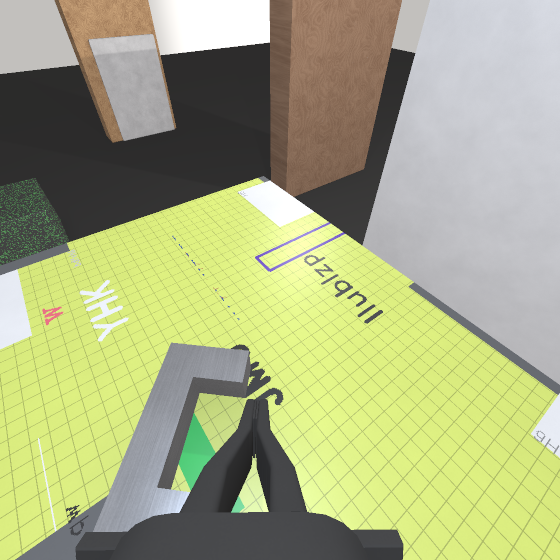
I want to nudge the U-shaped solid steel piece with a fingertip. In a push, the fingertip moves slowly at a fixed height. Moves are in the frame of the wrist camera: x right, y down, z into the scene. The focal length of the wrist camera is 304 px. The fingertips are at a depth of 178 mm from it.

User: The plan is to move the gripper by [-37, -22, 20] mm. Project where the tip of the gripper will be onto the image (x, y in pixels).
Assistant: [203, 370]

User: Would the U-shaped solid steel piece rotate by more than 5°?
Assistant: Yes
